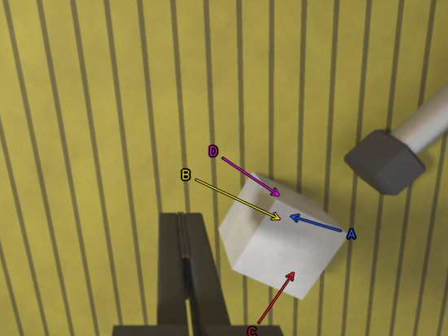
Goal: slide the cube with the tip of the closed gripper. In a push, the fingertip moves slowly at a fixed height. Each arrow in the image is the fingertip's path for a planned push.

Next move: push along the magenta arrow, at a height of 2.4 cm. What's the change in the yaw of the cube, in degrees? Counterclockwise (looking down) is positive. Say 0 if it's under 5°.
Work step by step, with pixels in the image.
The push goes from (222, 158) to (278, 195).
In the image, it goes mostly right.
The center of mass is at (275, 231).
The push's line passes above the center of mass.
Pushing right, above the center of mass, turns it clockwise.
Answer: -29
